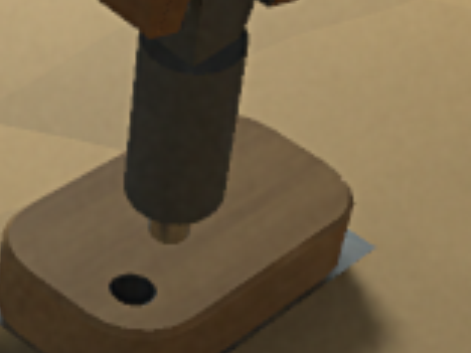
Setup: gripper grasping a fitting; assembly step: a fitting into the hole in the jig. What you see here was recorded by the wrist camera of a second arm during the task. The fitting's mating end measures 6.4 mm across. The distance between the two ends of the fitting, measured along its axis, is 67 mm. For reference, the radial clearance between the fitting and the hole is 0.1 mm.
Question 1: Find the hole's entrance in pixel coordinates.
(133, 289)

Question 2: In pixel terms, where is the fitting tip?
(169, 228)

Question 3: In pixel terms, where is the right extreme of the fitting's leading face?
(190, 232)

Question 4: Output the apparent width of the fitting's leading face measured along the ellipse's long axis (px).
43

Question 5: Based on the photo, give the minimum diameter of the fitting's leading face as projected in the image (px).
33

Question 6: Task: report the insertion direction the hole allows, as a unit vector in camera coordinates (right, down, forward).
[-0.20, 0.83, 0.52]

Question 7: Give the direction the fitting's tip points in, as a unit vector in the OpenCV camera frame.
[-0.14, 0.72, 0.68]

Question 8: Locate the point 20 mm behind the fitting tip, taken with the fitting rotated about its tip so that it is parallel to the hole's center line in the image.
(191, 121)

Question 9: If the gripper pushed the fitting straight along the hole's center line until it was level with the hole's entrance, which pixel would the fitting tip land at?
(161, 266)

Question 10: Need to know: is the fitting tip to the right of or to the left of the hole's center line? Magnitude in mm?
3.5 mm right

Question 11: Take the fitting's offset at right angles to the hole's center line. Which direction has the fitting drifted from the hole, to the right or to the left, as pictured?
It has drifted to the right.

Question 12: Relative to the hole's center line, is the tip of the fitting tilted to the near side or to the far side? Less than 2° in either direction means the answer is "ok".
far side

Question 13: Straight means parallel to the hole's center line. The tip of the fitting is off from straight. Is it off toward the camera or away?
away

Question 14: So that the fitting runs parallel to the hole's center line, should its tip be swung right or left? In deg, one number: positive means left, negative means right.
3

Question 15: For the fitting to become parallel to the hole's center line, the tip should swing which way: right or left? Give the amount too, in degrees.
3° left

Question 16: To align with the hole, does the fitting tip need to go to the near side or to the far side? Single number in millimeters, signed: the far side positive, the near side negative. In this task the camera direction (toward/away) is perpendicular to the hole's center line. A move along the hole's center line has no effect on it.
-6.4

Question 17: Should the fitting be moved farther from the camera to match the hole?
No

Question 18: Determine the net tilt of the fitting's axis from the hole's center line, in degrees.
12
